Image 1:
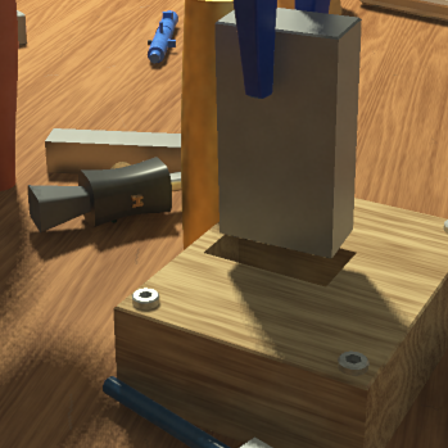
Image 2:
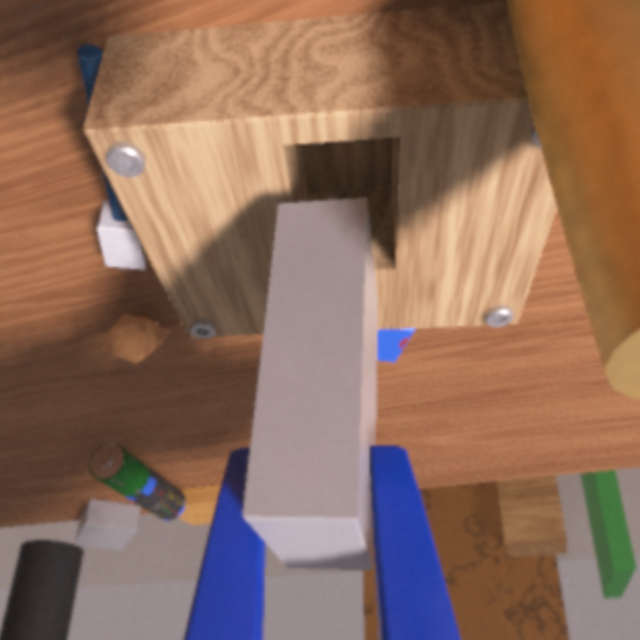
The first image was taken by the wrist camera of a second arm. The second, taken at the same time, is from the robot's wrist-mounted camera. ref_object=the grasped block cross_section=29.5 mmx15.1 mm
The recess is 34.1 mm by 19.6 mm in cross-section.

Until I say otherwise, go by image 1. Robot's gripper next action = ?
Tilt the grasped block's back end 2° farther from the camera, pivoting on its tip. Twist it 3° clockwise, as seen from its back end. Shift the grasped block 3.5 mm farther from the camera. Then push it straight in.
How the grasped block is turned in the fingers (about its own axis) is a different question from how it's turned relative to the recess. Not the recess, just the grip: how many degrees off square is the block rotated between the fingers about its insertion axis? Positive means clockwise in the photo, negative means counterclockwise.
-8°
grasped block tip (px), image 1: (286,232)
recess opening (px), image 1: (279,252)
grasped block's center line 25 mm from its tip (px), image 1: (287,141)
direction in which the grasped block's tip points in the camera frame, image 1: [0.04, 0.90, 0.43]
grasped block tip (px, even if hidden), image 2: (333,256)
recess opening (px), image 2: (345,214)
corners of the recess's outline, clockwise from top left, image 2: (282,144), (399,136), (395,269), (304,273)
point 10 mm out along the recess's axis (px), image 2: (346,255)
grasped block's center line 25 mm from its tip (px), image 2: (326,371)
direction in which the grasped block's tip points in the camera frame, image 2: [0.06, -0.89, 0.45]
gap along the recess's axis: 7.7 mm
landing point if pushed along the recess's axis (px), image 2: (333,225)
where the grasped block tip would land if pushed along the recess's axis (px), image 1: (285,259)
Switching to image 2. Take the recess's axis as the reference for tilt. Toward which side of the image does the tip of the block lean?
Right
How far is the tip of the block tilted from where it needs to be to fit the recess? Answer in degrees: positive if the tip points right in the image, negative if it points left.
+3°
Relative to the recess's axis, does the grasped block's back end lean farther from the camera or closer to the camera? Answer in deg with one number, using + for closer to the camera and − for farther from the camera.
0
